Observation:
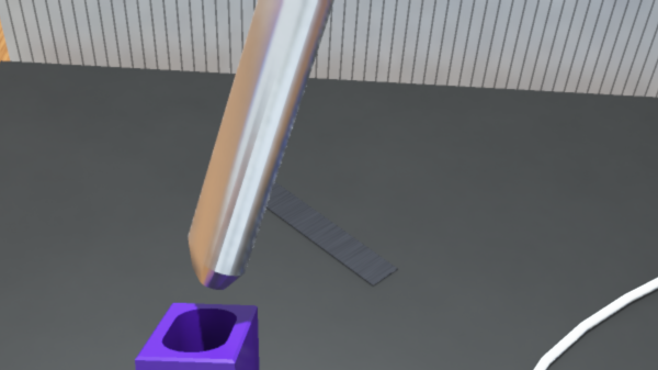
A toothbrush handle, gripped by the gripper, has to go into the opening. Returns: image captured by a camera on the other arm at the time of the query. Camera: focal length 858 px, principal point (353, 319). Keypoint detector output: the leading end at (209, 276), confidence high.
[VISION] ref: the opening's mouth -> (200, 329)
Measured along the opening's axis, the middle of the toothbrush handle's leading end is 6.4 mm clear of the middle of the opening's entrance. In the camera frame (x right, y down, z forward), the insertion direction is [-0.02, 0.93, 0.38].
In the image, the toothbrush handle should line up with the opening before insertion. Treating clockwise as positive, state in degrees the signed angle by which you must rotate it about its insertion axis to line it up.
+27°
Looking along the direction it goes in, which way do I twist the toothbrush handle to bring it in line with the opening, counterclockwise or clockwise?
Twist it 27° clockwise.
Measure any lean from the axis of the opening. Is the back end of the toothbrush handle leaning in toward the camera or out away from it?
toward
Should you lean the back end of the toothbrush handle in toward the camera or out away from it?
away
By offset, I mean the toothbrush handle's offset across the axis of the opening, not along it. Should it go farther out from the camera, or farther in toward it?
Farther in toward the camera, 5.8 mm.
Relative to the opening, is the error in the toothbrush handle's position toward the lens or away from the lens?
Away from the lens
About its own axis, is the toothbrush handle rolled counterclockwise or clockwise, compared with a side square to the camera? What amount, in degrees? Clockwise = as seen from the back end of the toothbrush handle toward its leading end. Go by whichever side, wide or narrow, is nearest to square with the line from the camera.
counterclockwise, 22°
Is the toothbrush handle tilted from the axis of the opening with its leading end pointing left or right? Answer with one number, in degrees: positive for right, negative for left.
-18
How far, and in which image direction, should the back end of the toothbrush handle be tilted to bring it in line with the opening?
18° to the left
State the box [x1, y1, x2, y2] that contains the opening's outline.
[162, 308, 236, 352]
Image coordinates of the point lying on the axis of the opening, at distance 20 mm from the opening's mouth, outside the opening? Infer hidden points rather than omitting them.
(193, 201)
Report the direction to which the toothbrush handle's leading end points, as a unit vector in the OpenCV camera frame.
[-0.34, 0.86, 0.38]
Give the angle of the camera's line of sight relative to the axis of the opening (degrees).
67°
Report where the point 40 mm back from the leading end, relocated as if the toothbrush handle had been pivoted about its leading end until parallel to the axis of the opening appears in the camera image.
(195, 4)
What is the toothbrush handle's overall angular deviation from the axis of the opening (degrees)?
19°
